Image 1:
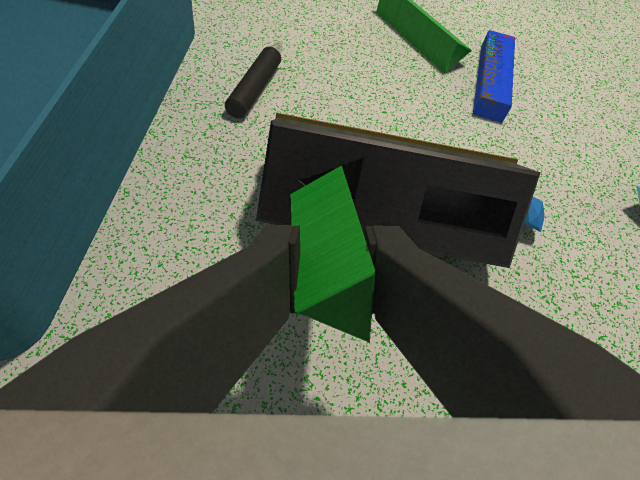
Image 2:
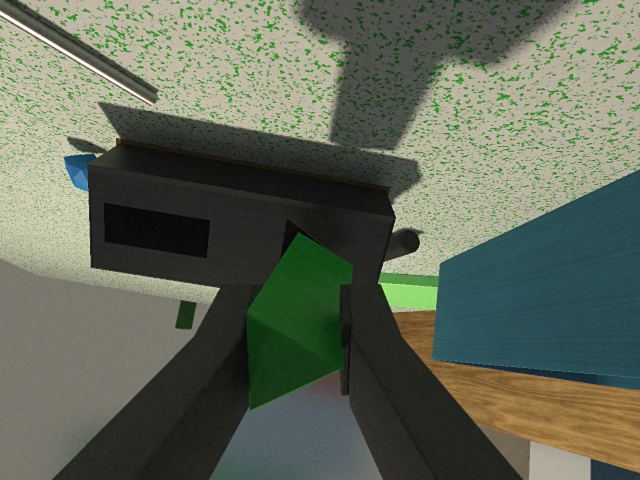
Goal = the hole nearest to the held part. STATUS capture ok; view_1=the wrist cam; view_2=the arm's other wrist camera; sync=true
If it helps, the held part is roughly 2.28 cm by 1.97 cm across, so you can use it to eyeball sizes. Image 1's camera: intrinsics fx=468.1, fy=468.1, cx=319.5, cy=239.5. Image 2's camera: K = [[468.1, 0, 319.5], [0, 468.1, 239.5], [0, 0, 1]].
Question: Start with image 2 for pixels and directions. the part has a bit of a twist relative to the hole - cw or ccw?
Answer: ccw
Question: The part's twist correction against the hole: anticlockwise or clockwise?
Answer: The twist correction is clockwise.
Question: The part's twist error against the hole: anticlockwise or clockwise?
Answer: The twist error is anticlockwise.
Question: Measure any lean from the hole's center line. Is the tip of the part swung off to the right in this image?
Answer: Yes.
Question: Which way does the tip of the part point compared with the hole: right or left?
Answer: Right
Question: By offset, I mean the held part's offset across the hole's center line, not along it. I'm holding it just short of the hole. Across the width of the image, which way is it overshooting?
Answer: To the right.
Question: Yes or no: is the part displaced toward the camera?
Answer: Yes
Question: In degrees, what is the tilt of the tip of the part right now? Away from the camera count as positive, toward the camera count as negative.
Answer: +12°
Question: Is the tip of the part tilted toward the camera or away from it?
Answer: away
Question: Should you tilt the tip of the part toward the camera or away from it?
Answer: toward
